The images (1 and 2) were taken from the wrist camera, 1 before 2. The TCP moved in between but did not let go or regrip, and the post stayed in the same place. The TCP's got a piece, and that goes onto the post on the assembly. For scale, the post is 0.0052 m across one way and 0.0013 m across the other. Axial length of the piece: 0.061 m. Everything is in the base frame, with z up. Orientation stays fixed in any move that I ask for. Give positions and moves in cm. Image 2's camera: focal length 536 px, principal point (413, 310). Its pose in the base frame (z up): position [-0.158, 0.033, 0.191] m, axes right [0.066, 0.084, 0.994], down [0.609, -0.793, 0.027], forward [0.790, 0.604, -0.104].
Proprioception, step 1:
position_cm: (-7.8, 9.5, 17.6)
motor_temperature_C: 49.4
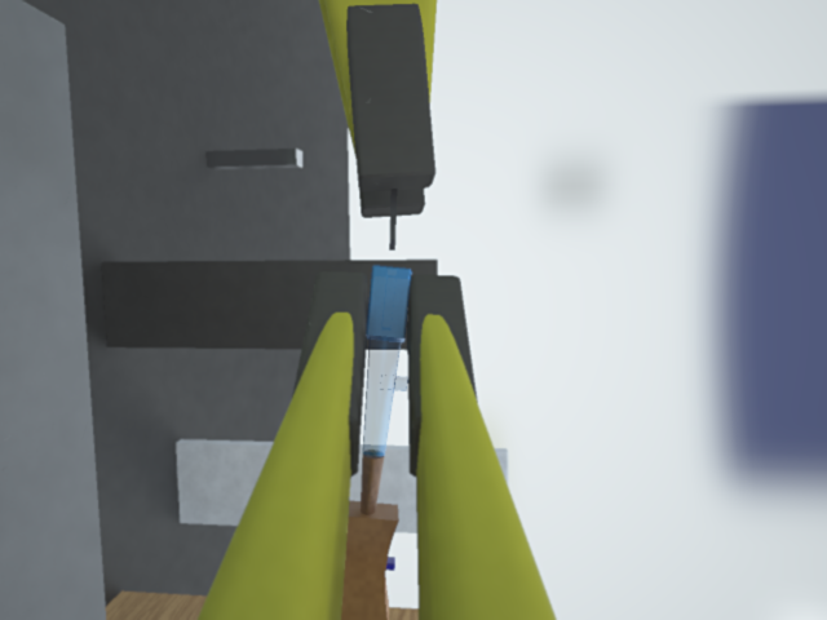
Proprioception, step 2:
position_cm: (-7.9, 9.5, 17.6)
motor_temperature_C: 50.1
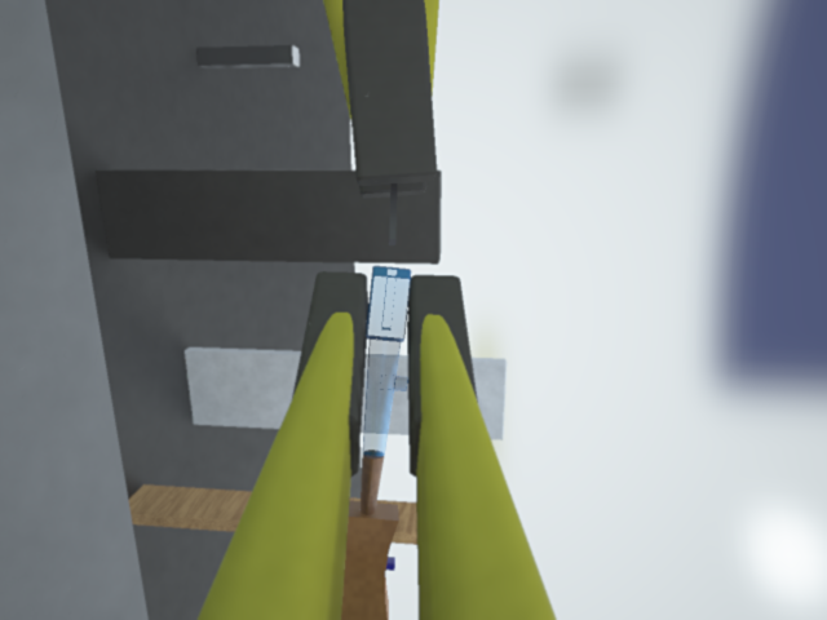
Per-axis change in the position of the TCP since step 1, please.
(-0.1, 0.0, 0.0)
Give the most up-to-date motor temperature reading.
50.1 C
